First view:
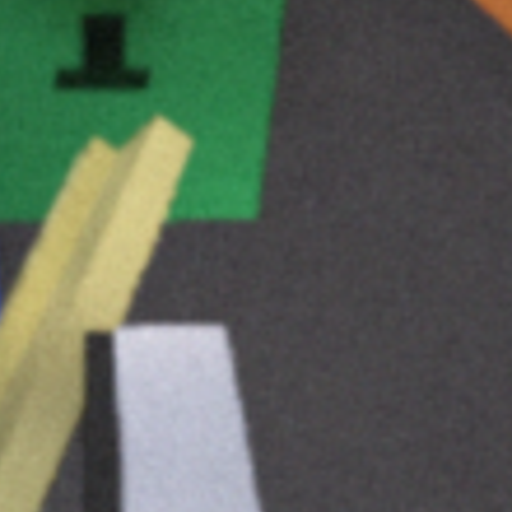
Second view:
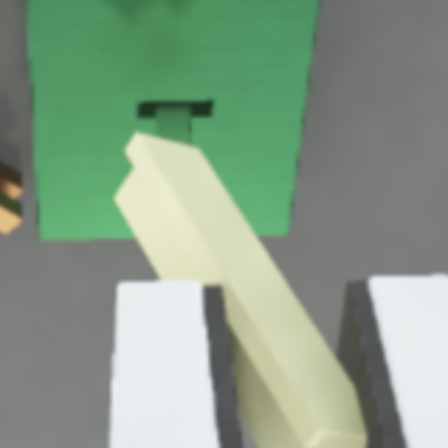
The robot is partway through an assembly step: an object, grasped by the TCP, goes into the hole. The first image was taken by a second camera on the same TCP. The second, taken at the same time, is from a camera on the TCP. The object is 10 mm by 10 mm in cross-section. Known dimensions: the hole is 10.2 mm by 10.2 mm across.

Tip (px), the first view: (148, 150)
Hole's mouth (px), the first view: (103, 52)
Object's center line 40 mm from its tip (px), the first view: (7, 464)
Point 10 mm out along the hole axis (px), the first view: (106, 113)
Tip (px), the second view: (146, 169)
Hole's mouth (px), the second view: (173, 129)
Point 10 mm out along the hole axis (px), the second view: (178, 180)
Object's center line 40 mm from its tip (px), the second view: (282, 392)
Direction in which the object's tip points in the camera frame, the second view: [-0.34, -0.70, 0.63]
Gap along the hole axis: 12 mm
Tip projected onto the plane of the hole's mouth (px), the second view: (142, 109)
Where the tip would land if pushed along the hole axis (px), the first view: (142, 79)
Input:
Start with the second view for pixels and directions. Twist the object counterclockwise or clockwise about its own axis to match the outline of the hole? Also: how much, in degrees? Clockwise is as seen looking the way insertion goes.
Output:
Counterclockwise, 31.7°
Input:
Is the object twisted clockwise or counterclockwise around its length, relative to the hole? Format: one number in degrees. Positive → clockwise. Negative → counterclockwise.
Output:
31.7
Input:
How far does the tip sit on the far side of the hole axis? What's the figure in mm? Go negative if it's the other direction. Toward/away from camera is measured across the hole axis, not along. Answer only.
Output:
-4
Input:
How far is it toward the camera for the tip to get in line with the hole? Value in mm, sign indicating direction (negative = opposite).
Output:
-4
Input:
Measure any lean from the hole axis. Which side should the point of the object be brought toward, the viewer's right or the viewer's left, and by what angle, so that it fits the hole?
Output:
The viewer's right, 19.7°
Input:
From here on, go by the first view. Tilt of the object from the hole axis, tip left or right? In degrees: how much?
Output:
Right, 19.7°
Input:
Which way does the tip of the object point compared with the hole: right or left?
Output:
Right
